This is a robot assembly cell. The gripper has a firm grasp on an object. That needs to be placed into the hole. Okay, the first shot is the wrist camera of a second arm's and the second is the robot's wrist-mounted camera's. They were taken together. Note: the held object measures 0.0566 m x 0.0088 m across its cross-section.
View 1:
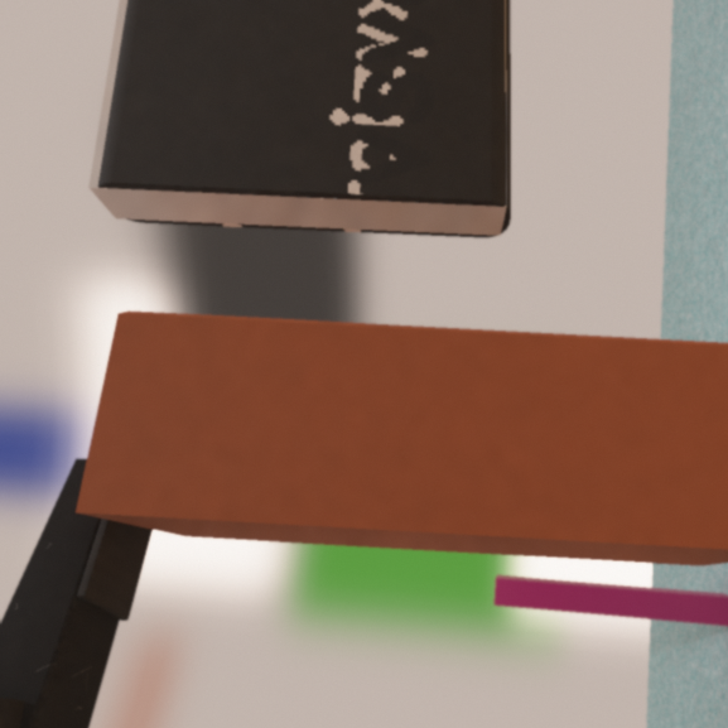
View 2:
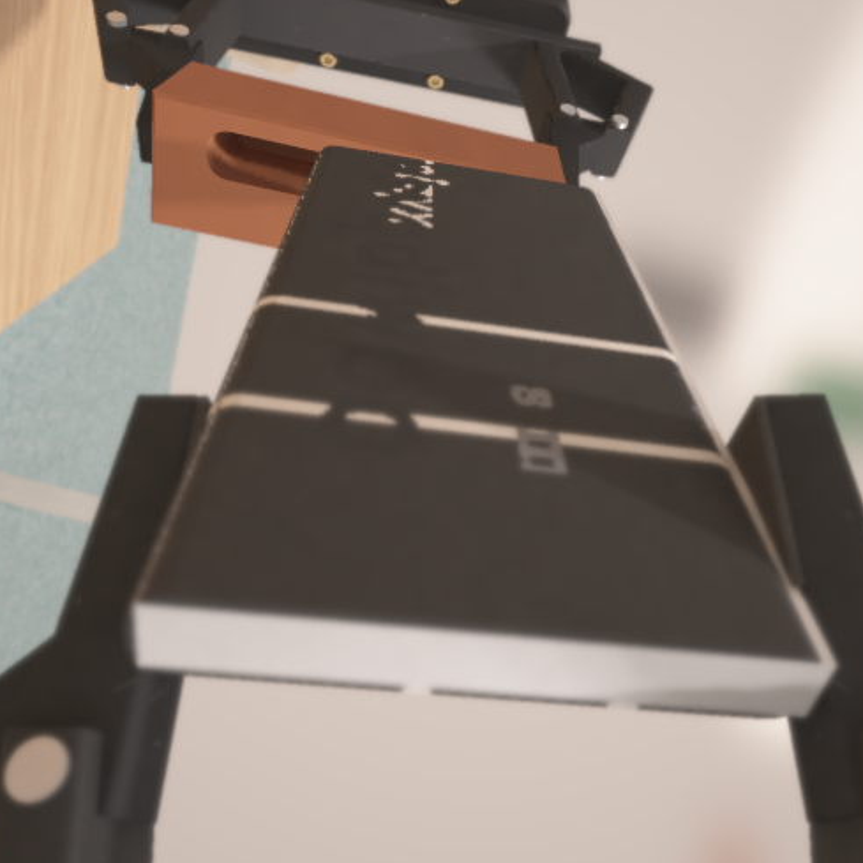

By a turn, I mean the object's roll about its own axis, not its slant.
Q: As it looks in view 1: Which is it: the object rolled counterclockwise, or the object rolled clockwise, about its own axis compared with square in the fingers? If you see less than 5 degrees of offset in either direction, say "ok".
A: counterclockwise
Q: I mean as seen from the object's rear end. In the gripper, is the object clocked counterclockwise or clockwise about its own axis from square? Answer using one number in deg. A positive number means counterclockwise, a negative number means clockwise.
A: -10
